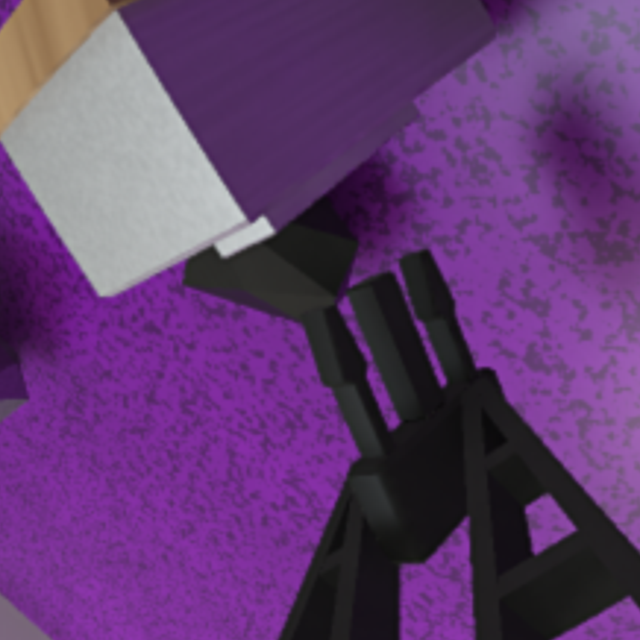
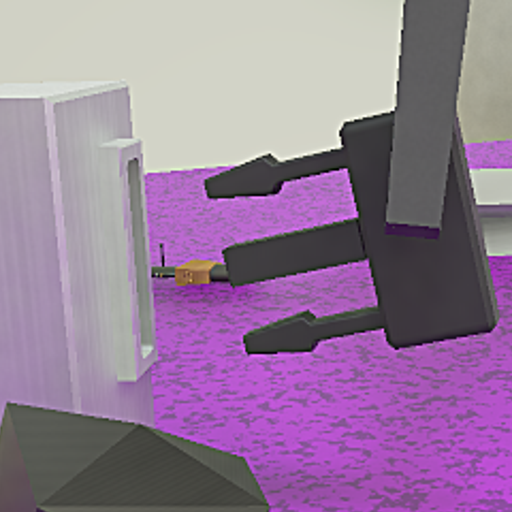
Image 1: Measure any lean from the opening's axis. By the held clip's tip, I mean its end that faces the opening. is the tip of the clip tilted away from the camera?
yes
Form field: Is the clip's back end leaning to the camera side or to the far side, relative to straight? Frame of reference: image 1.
The back end leans 6° to the camera side.
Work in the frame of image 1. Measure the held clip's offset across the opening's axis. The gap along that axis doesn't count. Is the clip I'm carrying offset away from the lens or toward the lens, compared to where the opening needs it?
It's offset away from the lens.
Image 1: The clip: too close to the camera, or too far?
Too far
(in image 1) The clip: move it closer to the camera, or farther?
Closer
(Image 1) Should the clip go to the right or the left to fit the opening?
It should go to the right.
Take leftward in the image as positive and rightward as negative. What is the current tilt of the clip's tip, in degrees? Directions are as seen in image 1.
-11°
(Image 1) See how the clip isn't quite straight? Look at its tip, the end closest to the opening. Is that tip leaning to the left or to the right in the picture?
Right
